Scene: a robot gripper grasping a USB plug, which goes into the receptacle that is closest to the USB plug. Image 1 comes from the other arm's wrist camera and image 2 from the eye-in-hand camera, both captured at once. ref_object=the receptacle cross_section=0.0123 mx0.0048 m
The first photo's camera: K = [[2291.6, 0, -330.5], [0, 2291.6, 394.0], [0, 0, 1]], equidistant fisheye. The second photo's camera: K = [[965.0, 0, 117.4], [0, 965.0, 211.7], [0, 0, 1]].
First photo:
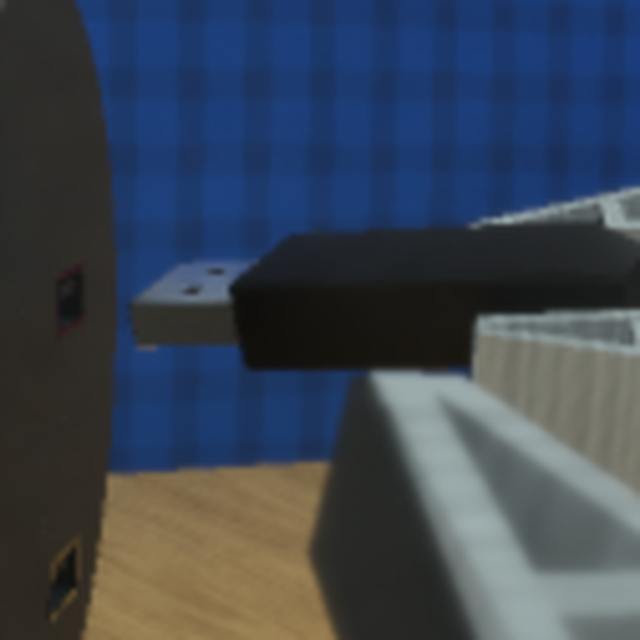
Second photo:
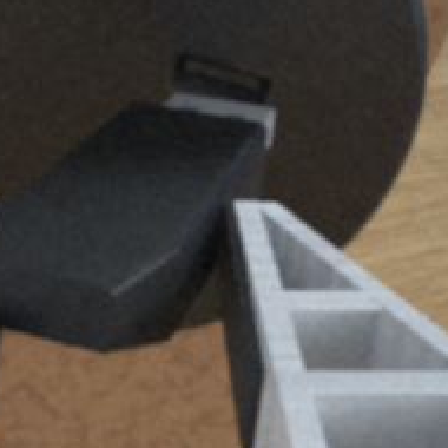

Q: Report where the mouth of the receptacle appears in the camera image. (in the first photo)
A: (70, 299)

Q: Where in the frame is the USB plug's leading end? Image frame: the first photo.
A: (158, 304)

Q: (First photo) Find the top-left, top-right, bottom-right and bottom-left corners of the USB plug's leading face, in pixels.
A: (125, 304), (180, 262), (189, 304), (134, 348)

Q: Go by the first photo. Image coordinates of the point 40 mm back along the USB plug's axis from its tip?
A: (541, 293)

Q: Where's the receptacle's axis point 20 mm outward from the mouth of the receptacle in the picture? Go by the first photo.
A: (270, 308)

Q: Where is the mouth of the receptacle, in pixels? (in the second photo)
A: (220, 83)

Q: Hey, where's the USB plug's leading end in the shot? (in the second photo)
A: (223, 118)

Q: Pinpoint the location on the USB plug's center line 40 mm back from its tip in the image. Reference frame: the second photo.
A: (99, 256)

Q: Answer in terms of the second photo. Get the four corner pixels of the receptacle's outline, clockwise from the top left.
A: (178, 53), (273, 79), (260, 112), (167, 86)

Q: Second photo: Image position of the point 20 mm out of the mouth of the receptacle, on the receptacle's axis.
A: (226, 167)

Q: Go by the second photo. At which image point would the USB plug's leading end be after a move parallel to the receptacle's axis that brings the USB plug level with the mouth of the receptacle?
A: (220, 84)

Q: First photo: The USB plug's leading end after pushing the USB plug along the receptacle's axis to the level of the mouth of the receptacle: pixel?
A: (70, 300)

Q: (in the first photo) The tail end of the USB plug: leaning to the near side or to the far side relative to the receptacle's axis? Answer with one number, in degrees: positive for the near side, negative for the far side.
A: 20

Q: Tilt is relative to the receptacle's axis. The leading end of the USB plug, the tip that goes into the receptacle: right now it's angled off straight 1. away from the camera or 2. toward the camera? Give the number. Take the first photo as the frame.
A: 1

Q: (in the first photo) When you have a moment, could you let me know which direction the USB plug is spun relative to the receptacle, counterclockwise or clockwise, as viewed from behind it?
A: Counterclockwise

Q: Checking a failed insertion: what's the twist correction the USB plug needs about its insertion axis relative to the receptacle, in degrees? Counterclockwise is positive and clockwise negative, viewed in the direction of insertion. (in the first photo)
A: -14°

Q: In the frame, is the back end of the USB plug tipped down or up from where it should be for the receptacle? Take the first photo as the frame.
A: up

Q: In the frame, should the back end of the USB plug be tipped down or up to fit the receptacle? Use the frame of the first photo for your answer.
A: down

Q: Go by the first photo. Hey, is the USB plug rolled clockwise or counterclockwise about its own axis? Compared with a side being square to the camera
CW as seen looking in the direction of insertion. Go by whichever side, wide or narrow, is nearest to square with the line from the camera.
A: counterclockwise
